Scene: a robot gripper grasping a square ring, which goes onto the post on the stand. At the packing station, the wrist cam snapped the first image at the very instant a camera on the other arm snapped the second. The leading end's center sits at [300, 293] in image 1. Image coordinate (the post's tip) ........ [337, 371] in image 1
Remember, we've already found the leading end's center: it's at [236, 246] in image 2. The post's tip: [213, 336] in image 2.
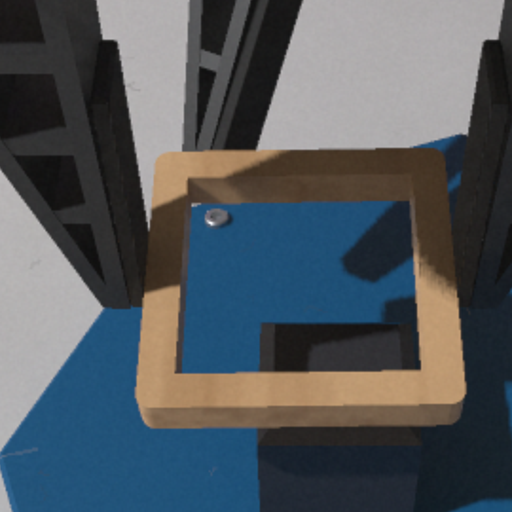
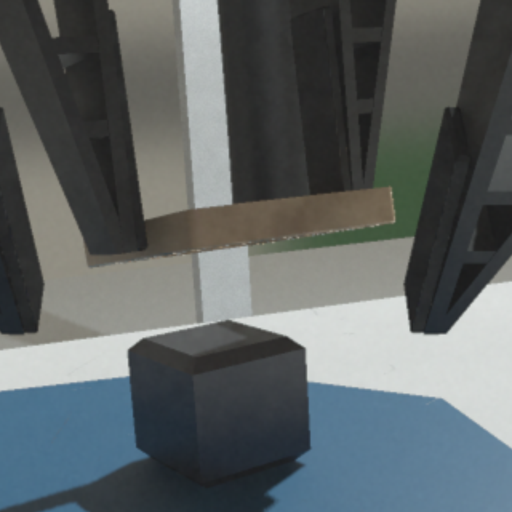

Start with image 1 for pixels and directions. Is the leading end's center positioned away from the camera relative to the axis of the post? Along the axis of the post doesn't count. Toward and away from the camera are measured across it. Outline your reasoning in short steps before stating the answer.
Image 1: leading end at [300, 293], post at [337, 371]
Image 2: leading end at [236, 246], post at [213, 336]
Let g be the gap along the axis, d the offset away from image 1's camera, and s the offset to the right in image 1
s ≈ -4.8 mm
In image 1 it looks 9.3 mm out along the axis: 0.64 g + 0.77 d + 0.02 s = 9.3
In image 2 it looks 14.0 mm out along the axis: 0.97 g - 0.21 d - 0.12 s = 14.0
Solving: g = 14.0 mm, d = 0.6 mm
So: Yes
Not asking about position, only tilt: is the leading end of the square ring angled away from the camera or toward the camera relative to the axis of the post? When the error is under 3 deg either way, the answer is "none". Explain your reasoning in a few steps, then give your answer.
If it were straight, the square ring would be seen about 43° from end-on
It's seen about 33° from end-on
Its back end leans 43 - 33 = 10° toward the camera, so its leading end points away from the camera
So: Away
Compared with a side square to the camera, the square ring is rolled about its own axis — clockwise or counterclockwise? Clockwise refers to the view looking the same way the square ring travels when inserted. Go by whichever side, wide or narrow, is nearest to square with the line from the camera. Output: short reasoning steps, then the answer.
Across its leading end, its midline runs from [151, 295] to [450, 291]
Square to the camera, that would run from [151, 299] to [450, 287]
So it's rolled about 2° clockwise
So: Clockwise
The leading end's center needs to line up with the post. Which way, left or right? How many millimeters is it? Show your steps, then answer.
Leading end at [300, 293], post at [337, 371]
Gap along the axis ≈ 14.0 mm
Pushed straight on, it lands at [300, 367]
Its miss has a component of 37.1 px left
Scale that way ≈ 7.66 px/mm
Offset = 37.1 / 7.66 = 4.8 mm
So: Right, 4.8 mm
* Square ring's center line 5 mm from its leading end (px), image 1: [299, 270]
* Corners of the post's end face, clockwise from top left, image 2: [142, 337], [228, 319], [287, 335], [196, 357]
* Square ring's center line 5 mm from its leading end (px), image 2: [231, 214]
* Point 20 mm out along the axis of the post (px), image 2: [204, 211]
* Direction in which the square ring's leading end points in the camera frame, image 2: [0.14, 0.99, 0.08]
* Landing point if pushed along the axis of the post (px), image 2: [241, 332]
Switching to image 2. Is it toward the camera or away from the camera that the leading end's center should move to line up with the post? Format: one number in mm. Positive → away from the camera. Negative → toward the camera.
-1.9
